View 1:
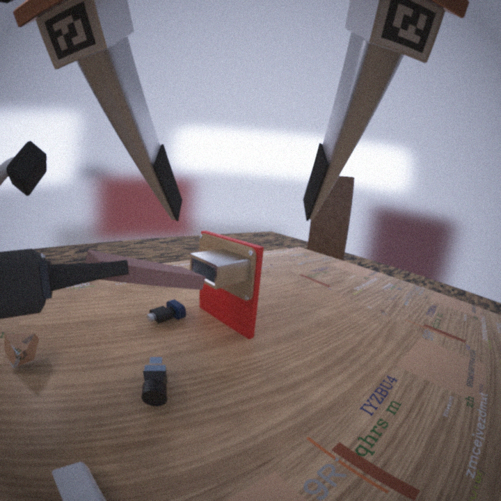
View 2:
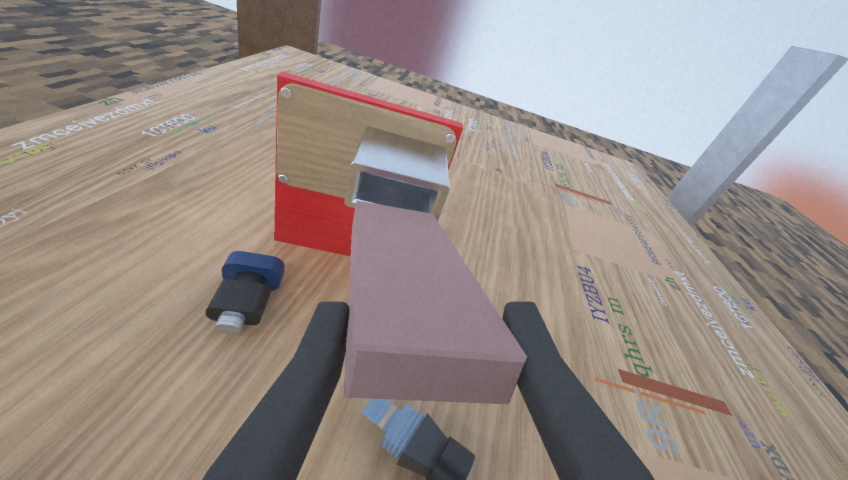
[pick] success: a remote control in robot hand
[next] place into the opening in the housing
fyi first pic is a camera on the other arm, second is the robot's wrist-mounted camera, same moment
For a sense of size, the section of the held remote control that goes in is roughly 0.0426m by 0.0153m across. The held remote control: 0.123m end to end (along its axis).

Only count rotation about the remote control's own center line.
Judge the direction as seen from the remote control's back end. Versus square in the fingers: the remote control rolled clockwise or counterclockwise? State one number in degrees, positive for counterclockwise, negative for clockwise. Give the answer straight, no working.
-13
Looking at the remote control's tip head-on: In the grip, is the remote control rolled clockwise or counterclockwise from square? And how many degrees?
Counterclockwise, 13 degrees
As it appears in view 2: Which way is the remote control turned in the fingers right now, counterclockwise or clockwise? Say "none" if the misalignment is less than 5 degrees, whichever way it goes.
Clockwise
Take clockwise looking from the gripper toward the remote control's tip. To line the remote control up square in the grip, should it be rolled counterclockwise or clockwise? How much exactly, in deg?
Counterclockwise, 13 degrees
